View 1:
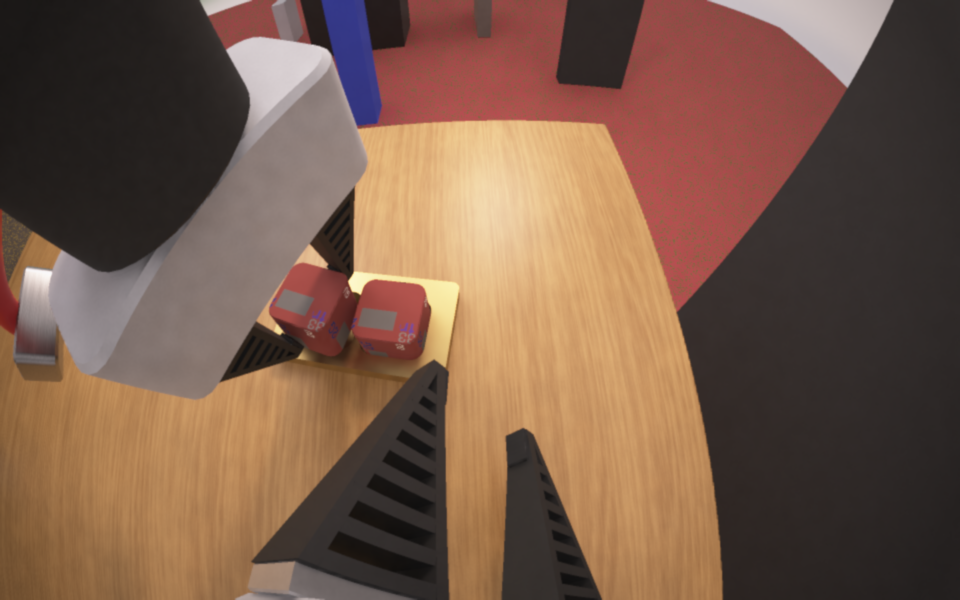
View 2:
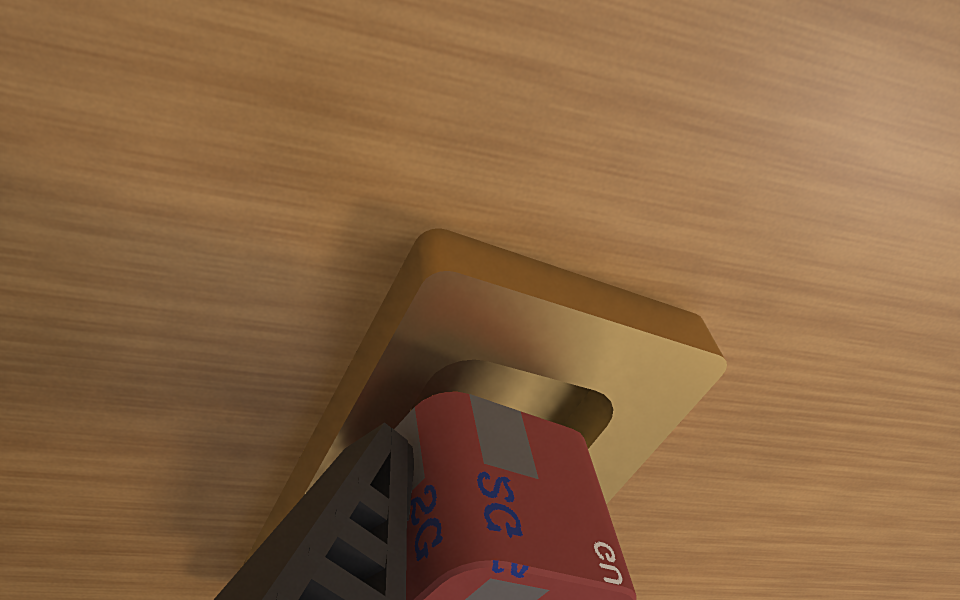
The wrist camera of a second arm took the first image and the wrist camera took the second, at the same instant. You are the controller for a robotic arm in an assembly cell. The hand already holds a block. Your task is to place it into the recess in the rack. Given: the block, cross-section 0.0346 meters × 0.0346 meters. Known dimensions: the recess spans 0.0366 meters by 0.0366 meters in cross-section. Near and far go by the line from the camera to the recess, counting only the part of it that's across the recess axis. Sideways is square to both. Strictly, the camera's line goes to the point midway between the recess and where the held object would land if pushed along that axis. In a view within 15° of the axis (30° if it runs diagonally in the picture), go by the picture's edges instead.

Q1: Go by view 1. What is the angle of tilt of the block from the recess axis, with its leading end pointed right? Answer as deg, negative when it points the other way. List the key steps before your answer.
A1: Leading end at [323, 323]
20 mm back along its center line: [313, 304]
If it were straight, that would be at [311, 306]
The difference has a component of 2.5 px right
At about 1.92 px/mm, that's 2.5 / 1.92 = 1.3 mm
Its rear end leans asin(1.3 / 20) = 4° that way, so its leading end points left
So: -4
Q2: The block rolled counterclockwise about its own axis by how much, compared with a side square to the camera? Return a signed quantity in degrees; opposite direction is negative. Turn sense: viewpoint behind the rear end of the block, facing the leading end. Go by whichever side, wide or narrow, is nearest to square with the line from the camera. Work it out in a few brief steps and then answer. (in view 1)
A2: Across its leading end, its midline runs from [311, 349] to [336, 298]
Square to the camera, that would run from [299, 338] to [348, 307]
So it's rolled about 36° counterclockwise
So: 36
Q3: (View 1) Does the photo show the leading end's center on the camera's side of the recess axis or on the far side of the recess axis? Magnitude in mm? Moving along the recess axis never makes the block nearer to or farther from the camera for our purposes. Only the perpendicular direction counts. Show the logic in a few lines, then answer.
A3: View 1: leading end at [323, 323], recess at [329, 317]
View 2: leading end at [463, 468], recess at [493, 444]
Let g be the gap along the axis, d the offset away from view 1's camera, and s the offset to the right in view 1
s ≈ -4.5 mm
In view 1 it looks -0.9 mm out along the axis: 0.55 g + 0.84 d + 0.02 s = -0.9
In view 2 it looks 2.9 mm out along the axis: 0.77 g - 0.17 d + 0.61 s = 2.9
Solving: g = 6.2 mm, d = -5.0 mm
So: 5.0 mm to the camera's side
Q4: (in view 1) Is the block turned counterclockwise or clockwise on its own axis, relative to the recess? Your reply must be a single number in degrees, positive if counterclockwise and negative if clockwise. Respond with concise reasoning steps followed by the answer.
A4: Across its leading end, its midline runs from [311, 349] to [336, 298]
Matched to the recess, that would run from [315, 350] to [332, 297]
So it's rolled about 8° clockwise
So: -8
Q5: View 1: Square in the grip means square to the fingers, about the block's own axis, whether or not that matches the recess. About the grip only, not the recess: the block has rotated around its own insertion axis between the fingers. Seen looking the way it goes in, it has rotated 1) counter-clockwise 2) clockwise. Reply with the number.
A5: 1
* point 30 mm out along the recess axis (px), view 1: [310, 291]
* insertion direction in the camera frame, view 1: [-0.01, 0.48, 0.88]
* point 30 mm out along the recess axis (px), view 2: [525, 593]
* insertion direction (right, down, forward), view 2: [-0.15, -0.63, 0.76]
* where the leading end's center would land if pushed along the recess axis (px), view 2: [458, 440]
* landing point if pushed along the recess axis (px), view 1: [327, 327]
